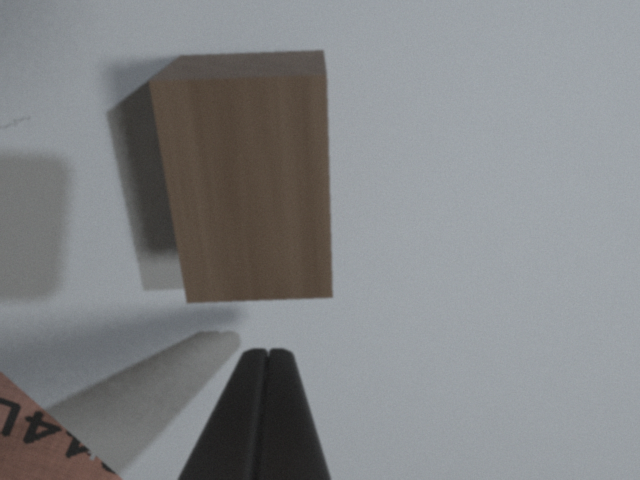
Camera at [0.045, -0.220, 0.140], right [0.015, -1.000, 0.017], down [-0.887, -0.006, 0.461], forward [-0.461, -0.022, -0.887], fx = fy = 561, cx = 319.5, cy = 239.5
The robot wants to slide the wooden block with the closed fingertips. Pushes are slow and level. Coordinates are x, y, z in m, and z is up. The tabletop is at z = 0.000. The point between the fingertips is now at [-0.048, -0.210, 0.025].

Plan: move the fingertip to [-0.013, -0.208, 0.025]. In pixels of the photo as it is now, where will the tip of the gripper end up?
[256, 232]

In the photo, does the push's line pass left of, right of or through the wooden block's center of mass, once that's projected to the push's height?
Through it

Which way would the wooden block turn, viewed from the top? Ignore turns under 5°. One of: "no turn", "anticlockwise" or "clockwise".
no turn
